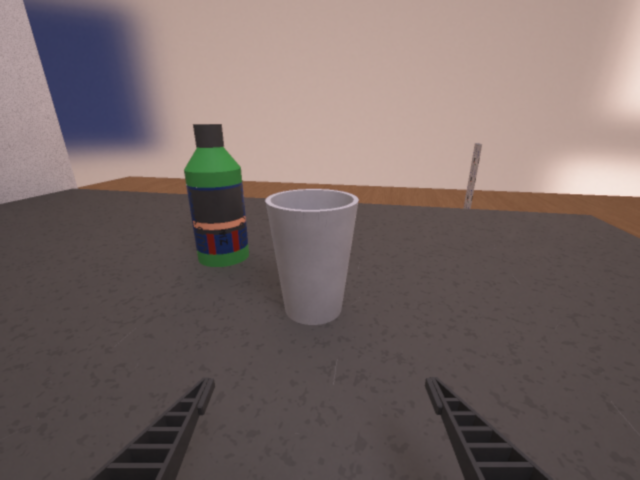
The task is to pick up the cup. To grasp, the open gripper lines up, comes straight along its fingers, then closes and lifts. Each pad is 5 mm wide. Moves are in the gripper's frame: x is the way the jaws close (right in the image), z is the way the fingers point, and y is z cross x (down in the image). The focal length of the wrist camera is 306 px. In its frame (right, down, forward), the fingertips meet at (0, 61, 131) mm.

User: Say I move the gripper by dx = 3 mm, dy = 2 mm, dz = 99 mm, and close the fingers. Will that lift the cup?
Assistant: No
